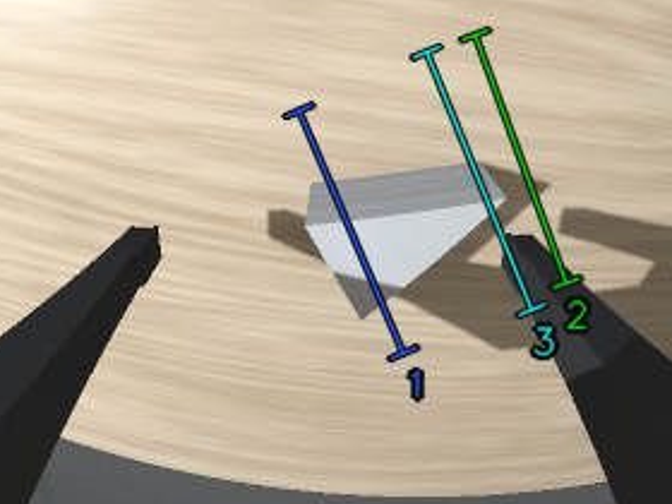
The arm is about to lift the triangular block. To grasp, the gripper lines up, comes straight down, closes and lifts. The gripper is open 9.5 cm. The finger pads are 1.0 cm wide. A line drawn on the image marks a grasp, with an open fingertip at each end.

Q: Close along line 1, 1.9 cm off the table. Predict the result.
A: It's held firmly, and lifts cleanly.
